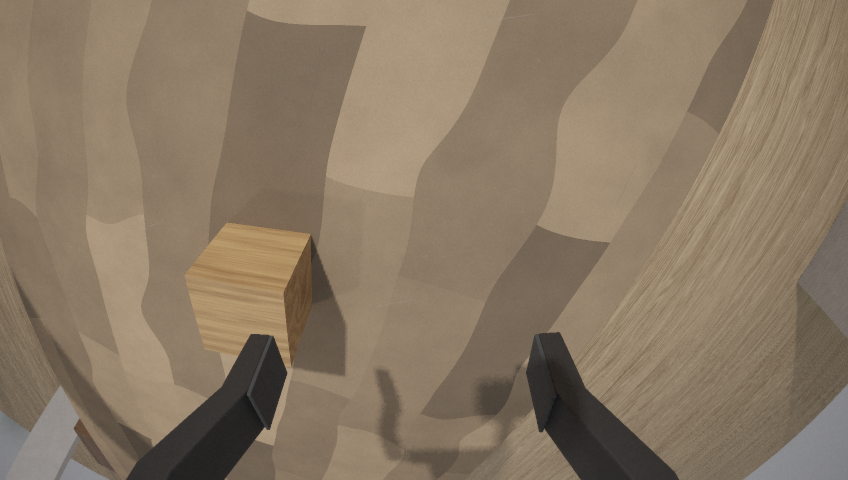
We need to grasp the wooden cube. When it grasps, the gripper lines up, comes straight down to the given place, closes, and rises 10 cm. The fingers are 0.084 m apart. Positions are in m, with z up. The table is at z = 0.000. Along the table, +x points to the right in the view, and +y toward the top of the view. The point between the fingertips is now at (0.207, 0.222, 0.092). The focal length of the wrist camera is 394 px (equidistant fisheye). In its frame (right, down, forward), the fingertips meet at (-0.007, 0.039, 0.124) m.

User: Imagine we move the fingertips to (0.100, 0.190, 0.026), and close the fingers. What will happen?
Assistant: A finger hits the wooden cube on the way in.

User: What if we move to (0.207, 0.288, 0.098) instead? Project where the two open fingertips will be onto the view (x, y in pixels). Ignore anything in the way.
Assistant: (219, 180) and (578, 169)

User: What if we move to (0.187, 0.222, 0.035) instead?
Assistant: (275, 259) and (458, 256)

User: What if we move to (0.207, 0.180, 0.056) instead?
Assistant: (321, 358) and (499, 357)

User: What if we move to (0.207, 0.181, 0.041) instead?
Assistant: (327, 335) and (495, 334)

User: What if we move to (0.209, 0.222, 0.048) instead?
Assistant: (313, 278) and (512, 275)

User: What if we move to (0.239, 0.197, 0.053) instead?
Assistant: (385, 330) and (569, 324)

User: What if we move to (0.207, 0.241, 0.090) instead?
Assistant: (268, 309) and (539, 307)

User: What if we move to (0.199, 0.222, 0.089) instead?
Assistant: (261, 347) and (503, 348)
